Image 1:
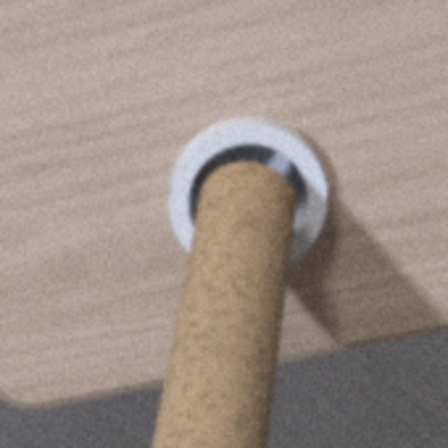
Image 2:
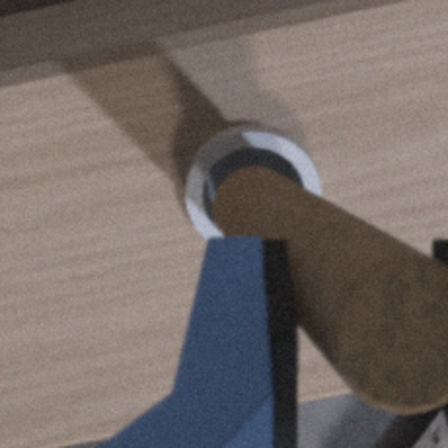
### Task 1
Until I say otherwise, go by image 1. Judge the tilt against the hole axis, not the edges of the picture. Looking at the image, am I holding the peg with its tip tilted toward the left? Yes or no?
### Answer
No
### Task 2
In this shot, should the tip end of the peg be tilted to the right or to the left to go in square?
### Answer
It should be tilted to the left.
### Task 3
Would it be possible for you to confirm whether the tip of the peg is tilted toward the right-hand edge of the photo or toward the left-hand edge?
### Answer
It is tilted toward the right-hand edge.
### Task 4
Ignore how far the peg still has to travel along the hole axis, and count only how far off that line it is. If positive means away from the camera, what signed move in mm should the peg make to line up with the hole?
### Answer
+1 mm
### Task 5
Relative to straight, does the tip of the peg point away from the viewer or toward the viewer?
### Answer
toward
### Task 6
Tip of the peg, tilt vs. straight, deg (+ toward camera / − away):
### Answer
16°
